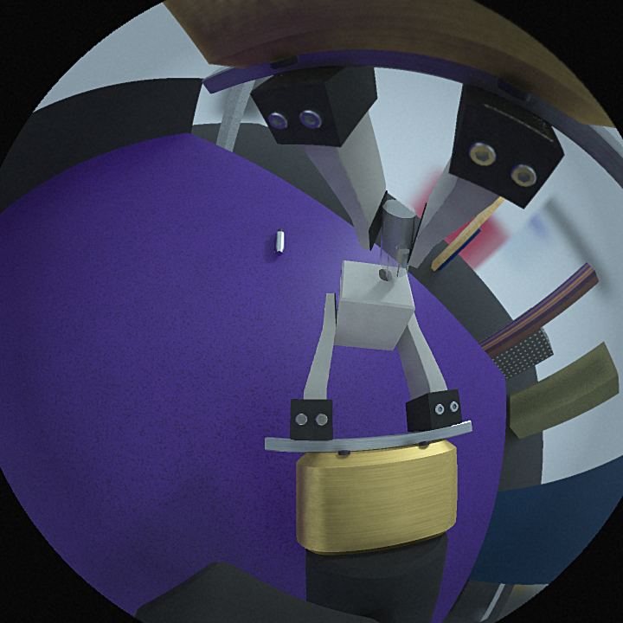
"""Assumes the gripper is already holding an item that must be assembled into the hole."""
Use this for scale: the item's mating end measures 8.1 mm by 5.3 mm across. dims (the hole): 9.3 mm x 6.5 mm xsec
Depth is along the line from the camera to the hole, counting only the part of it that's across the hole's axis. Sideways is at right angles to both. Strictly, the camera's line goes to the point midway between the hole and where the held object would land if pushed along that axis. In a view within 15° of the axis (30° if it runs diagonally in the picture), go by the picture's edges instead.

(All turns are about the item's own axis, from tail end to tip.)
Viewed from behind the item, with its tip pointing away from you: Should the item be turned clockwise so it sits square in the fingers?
Yes
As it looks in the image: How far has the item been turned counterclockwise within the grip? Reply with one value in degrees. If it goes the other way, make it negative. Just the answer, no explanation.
24
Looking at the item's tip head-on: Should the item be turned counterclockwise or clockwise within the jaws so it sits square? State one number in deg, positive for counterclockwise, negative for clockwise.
24
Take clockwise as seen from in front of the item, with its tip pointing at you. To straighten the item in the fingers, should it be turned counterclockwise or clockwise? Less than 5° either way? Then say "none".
Counterclockwise
